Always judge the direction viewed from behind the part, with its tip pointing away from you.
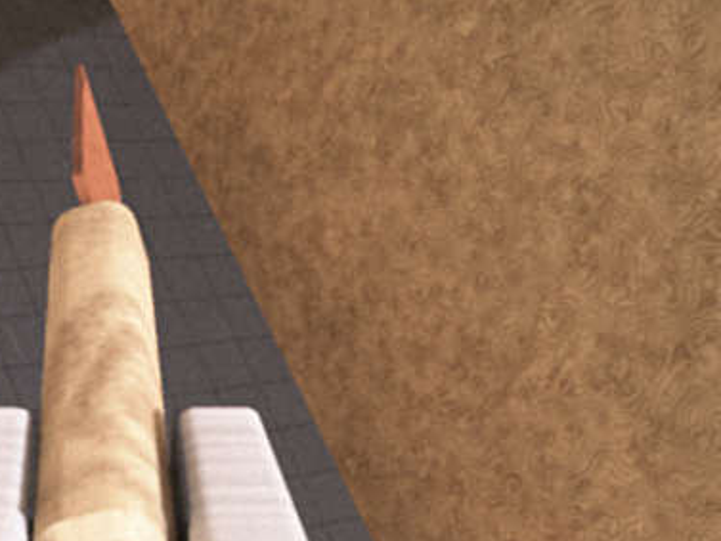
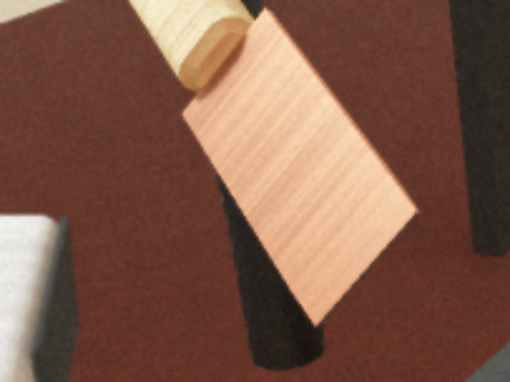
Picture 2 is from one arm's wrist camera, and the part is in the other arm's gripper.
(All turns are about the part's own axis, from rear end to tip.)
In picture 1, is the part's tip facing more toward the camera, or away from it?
away

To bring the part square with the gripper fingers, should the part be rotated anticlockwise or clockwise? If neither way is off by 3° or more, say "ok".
clockwise
